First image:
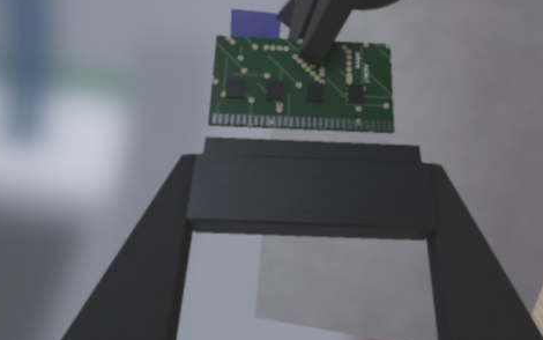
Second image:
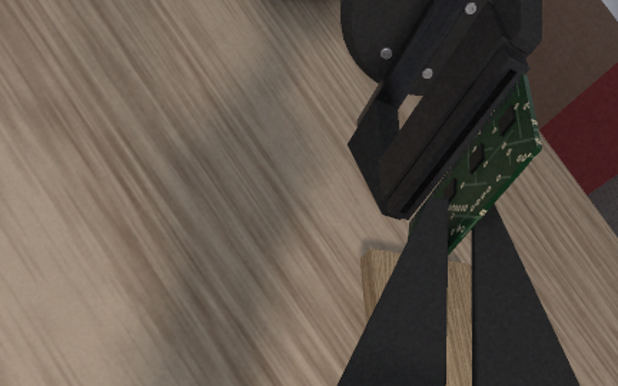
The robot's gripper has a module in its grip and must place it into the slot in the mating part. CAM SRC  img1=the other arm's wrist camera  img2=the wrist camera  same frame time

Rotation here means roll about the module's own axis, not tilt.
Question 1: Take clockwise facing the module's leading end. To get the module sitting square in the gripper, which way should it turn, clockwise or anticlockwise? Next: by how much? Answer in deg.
Clockwise, 29°

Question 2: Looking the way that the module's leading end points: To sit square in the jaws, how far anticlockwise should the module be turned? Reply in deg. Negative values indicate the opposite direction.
29

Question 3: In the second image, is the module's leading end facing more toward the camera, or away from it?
Away

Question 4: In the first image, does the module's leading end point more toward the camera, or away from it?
Toward

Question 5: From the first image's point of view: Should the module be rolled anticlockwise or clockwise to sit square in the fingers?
Clockwise

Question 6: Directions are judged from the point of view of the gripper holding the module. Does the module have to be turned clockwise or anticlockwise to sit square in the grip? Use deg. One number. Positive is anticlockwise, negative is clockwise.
29
